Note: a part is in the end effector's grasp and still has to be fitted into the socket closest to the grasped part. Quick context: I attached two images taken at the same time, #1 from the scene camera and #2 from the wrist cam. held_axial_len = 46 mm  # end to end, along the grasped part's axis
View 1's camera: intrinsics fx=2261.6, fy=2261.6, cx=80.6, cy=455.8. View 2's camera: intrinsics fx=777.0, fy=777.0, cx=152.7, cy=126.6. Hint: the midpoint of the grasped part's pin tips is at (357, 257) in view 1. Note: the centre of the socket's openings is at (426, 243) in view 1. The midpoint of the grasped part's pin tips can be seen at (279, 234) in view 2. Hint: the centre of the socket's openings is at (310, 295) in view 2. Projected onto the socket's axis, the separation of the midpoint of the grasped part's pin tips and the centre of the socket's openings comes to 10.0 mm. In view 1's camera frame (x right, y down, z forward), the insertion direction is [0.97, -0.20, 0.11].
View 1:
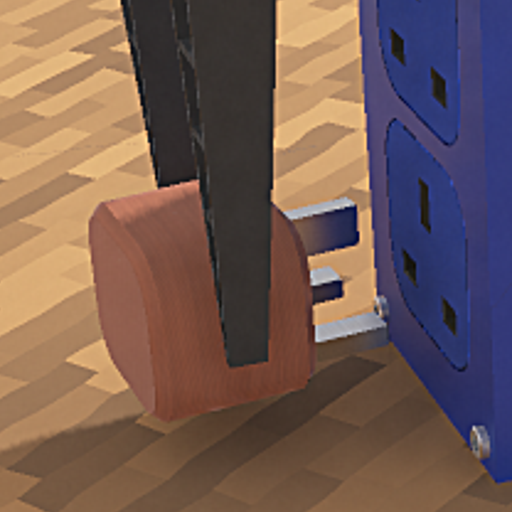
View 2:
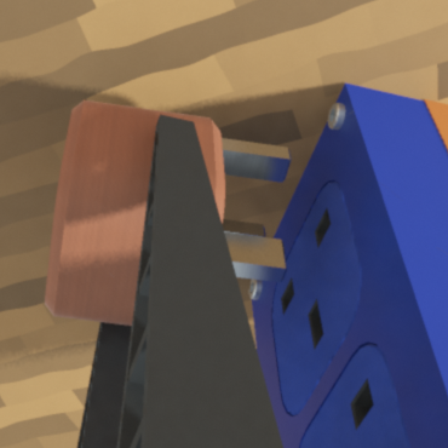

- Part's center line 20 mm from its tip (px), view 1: (255, 282)
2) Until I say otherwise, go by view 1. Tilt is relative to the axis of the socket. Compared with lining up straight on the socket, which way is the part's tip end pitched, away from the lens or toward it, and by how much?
Away from the lens, 5°
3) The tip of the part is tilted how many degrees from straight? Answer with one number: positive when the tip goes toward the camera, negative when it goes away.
-5°
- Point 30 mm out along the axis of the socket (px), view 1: (265, 275)
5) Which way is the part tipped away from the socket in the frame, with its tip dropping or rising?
rising
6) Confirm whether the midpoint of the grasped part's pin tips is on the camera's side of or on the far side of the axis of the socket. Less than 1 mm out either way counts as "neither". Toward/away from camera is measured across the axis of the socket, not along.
Far side
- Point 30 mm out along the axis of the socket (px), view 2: (172, 269)
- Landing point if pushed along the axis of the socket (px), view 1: (409, 247)
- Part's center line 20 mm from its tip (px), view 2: (184, 222)
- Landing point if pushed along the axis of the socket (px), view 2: (324, 244)
